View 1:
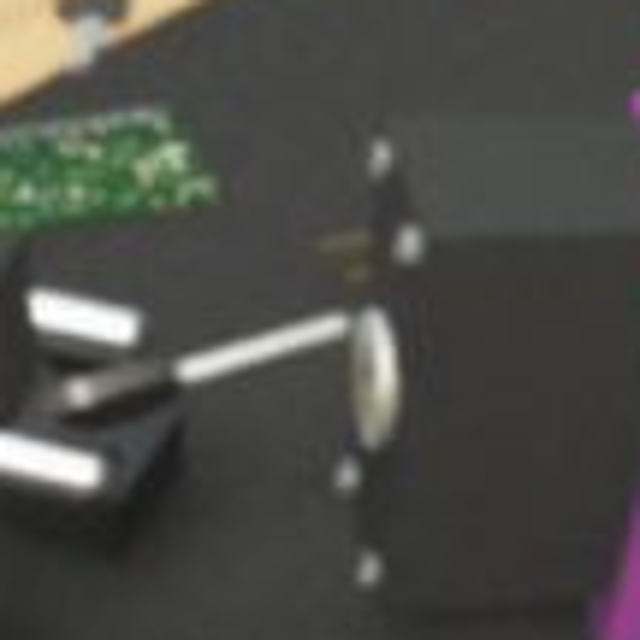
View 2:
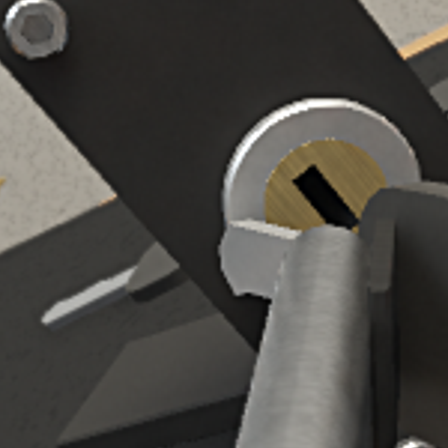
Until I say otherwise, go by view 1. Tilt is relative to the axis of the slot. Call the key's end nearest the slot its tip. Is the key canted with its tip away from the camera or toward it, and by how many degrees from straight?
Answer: Tip away from the camera, 11°
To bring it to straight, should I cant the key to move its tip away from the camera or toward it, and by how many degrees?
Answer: Tip toward the camera, 11°
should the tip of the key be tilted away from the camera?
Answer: no
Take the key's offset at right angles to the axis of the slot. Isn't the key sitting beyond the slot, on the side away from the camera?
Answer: Yes
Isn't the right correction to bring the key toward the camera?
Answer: Yes
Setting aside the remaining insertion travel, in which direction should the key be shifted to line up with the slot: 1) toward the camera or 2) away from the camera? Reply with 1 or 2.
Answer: 1
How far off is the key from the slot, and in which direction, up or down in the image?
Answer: 10 mm up
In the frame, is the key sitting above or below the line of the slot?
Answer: Above
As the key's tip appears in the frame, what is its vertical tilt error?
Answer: Tip tilted up
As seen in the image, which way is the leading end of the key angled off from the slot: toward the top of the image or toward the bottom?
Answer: top
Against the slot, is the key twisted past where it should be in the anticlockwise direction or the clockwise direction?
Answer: clockwise
